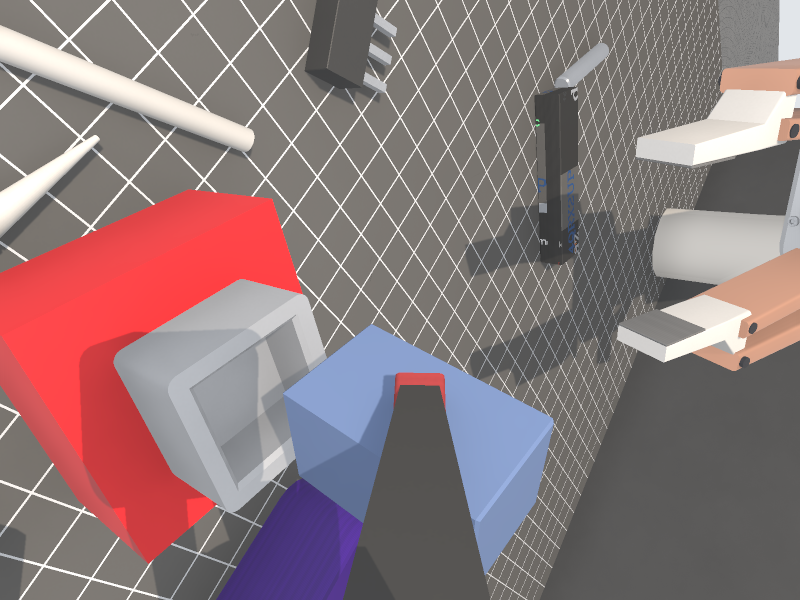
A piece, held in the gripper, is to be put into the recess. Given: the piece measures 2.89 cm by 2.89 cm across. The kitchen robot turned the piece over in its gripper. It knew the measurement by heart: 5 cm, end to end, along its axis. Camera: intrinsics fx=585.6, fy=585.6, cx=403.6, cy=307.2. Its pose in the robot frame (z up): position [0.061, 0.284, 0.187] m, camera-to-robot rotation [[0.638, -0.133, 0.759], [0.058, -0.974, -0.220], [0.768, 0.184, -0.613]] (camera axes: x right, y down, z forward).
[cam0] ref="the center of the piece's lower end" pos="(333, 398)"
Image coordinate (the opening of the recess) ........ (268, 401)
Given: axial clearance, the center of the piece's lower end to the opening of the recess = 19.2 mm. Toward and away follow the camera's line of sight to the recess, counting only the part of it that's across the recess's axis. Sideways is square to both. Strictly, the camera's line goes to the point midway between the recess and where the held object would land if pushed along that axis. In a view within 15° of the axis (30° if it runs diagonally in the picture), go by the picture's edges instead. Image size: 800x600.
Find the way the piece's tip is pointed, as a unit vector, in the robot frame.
[-0.08, 0.22, -0.97]
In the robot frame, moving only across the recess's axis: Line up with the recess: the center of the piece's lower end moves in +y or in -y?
-y
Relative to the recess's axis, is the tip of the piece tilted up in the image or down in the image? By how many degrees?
up, 8.2°
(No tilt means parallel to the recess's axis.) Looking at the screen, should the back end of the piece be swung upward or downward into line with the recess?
upward
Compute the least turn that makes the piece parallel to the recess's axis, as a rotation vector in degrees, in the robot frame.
[-13, -5, 0]
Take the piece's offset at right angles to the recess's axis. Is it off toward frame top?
Yes
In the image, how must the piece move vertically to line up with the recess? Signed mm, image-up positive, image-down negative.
-7 mm
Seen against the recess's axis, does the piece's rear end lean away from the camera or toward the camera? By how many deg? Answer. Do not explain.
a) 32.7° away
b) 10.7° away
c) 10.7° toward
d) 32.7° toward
b
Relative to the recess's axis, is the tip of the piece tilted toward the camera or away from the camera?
toward
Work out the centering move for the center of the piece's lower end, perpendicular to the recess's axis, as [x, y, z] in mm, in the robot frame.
[-4.6, -5.3, 0.0]
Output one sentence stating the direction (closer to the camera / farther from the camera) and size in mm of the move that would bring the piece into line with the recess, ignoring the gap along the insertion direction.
Move it 1 mm closer to the camera.
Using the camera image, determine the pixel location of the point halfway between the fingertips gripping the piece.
(419, 439)
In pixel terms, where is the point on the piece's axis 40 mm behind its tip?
(471, 485)
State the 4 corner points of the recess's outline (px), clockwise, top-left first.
(196, 389), (295, 320), (325, 411), (240, 485)
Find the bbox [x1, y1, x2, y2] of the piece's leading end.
[283, 326, 372, 470]
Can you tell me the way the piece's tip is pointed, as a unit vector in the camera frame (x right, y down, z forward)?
[-0.79, -0.38, 0.49]
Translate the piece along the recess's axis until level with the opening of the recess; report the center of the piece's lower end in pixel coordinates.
(282, 378)
